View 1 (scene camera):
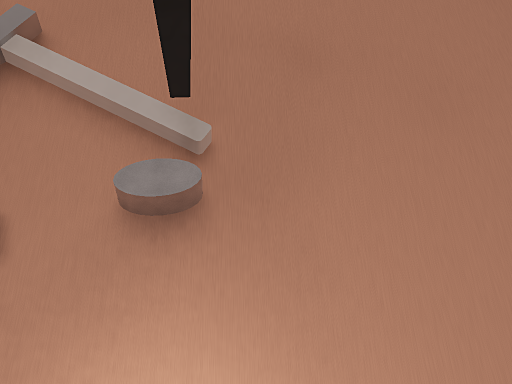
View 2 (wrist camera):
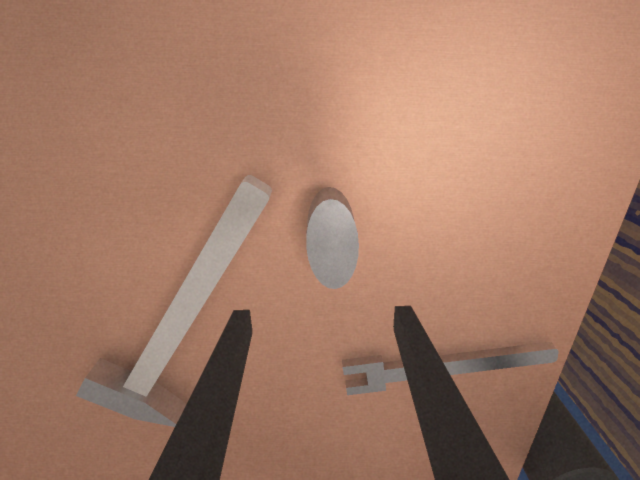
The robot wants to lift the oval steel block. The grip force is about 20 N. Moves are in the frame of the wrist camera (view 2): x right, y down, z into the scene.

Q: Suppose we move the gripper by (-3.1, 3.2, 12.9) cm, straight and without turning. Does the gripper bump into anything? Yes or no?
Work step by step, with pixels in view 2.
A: Path of the gripper's tip: (322, 318) to (281, 324)
Height above the table: 15.5 cm to 5.0 cm
Nothing is in the way.
Answer: No
